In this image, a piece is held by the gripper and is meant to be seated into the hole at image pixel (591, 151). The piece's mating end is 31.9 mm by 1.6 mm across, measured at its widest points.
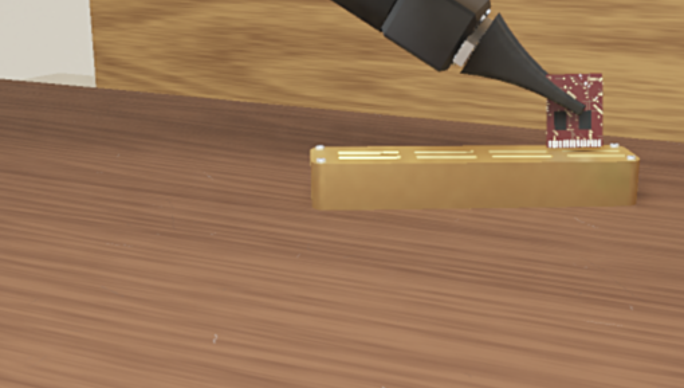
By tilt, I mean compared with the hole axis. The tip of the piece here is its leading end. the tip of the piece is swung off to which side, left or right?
right
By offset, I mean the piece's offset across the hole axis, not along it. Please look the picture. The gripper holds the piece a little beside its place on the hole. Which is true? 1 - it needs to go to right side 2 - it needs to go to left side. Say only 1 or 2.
1
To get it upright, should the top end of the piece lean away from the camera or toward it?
toward
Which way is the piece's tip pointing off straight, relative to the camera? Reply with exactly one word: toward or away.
toward
